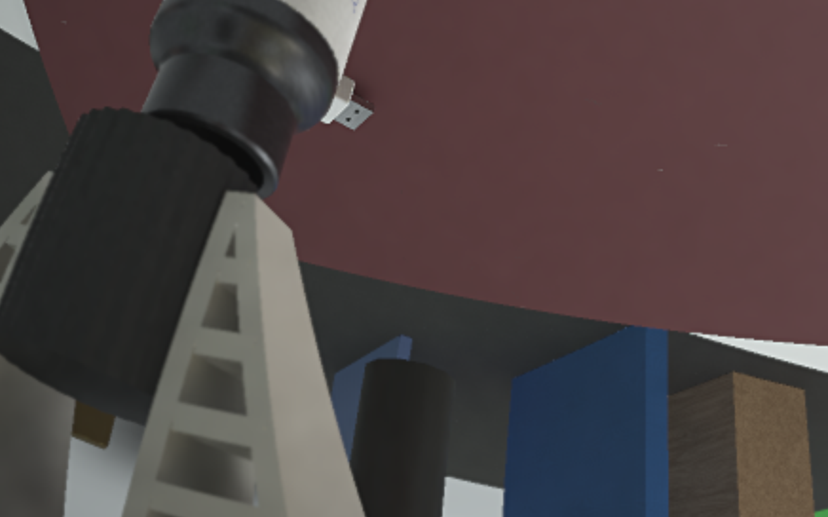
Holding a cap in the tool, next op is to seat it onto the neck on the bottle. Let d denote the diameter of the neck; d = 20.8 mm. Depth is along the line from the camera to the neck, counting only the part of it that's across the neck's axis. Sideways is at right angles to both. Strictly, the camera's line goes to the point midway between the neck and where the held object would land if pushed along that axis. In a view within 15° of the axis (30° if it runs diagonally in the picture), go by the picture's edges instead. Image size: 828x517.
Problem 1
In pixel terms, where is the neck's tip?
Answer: (204, 161)
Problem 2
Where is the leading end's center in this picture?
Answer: (167, 172)
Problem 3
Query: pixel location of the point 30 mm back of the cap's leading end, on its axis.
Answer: (92, 385)
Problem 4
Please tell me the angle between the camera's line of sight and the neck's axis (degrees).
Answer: 63 degrees
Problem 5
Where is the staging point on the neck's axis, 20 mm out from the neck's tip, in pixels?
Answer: (158, 298)
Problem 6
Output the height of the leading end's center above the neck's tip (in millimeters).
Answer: 2.7 mm
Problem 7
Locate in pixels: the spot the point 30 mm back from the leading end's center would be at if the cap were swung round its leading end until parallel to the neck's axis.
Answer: (97, 385)
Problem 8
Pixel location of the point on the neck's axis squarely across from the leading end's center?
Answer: (197, 178)
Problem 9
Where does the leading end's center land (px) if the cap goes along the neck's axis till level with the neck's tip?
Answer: (173, 155)
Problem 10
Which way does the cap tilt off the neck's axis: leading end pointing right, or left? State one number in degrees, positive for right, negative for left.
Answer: +1
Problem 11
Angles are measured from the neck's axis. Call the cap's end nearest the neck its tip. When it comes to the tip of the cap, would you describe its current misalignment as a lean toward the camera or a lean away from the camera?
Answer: Toward
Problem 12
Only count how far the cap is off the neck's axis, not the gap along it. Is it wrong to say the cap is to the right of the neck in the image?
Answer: Yes
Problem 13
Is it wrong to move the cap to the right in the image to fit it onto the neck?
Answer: No
